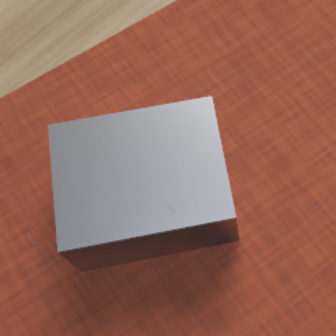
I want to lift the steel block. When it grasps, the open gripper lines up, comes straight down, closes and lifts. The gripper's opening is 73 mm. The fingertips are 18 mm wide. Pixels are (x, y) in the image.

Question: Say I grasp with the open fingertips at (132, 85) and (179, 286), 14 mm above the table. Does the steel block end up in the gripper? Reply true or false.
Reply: true
